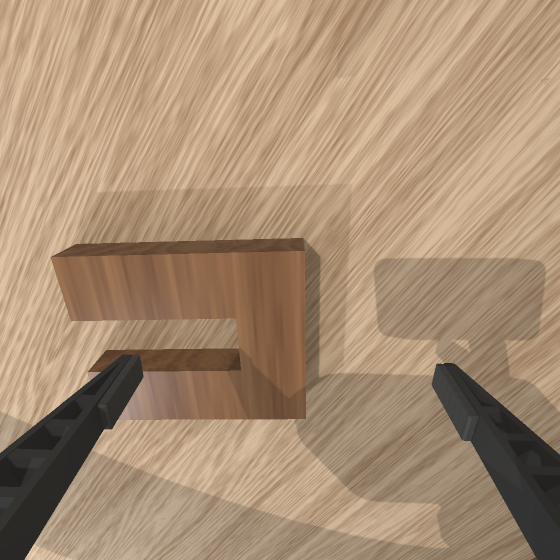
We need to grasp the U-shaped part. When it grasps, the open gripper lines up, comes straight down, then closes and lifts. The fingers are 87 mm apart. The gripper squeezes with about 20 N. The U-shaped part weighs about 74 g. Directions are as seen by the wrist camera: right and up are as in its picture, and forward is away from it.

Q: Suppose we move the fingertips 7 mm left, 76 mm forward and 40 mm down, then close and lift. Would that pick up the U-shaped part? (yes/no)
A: no
